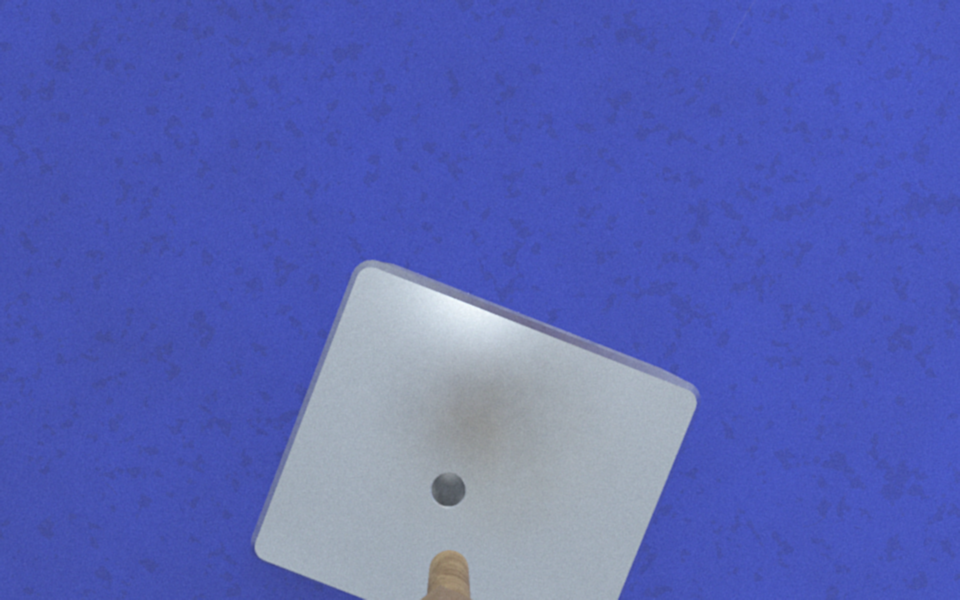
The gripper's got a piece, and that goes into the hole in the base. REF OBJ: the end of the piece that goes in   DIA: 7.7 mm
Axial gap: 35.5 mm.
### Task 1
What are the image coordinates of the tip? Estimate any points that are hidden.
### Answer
[448, 568]

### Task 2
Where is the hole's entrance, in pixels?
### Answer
[448, 490]

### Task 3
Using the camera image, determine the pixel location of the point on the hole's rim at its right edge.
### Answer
[465, 492]

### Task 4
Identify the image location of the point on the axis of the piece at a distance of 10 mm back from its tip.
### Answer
[448, 594]

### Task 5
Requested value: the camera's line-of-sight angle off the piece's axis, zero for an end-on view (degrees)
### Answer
23.8

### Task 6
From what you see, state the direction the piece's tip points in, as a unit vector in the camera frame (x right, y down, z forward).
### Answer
[-0.05, 0.03, 1.00]

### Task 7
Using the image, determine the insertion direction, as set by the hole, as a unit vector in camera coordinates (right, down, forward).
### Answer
[0.01, -0.03, 1.00]

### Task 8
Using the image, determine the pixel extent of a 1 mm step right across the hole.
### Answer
3.9

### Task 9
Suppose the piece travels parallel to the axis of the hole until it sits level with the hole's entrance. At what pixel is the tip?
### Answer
[457, 498]

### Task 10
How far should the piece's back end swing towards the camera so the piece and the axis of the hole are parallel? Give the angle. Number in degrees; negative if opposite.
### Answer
-4.2

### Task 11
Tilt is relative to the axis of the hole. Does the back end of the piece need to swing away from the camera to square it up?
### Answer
Yes

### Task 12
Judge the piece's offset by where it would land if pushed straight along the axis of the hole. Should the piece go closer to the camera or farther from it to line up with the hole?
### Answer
Closer

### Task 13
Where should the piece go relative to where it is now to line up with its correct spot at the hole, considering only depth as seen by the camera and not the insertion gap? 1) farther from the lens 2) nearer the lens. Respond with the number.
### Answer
2

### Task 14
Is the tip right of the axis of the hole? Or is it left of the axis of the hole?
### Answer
Right

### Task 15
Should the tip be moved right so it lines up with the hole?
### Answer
No
